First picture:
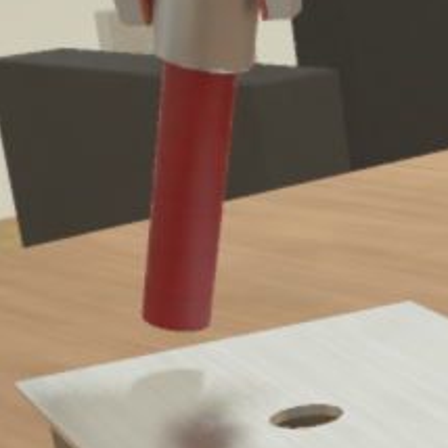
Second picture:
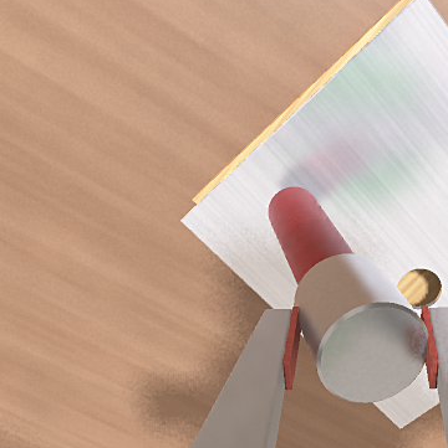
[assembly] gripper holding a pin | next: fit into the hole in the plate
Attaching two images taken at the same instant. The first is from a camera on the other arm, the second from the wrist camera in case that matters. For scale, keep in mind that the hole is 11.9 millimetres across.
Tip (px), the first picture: (176, 319)
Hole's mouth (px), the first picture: (306, 416)
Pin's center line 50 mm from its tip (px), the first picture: (204, 34)
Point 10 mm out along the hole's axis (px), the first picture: (298, 356)
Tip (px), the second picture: (293, 211)
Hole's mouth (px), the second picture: (419, 289)
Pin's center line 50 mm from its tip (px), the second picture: (349, 310)
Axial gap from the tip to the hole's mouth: 9.6 mm
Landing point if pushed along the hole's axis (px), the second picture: (297, 199)
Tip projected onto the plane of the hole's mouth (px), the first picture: (184, 370)
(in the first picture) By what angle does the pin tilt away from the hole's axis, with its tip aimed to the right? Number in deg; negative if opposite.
-13.8
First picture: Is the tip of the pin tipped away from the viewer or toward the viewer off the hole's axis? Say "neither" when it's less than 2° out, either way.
Away
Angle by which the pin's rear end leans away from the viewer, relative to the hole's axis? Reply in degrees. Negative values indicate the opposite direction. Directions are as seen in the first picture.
-7.4
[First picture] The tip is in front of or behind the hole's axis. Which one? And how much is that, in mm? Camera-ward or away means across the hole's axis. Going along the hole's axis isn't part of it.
Behind, 34.7 mm
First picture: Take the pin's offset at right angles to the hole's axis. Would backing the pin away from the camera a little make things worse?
Yes
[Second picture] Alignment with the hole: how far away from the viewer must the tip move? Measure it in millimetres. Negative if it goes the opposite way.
24.7
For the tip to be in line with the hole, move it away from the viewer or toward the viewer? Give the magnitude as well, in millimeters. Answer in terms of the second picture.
Away, 24.7 mm
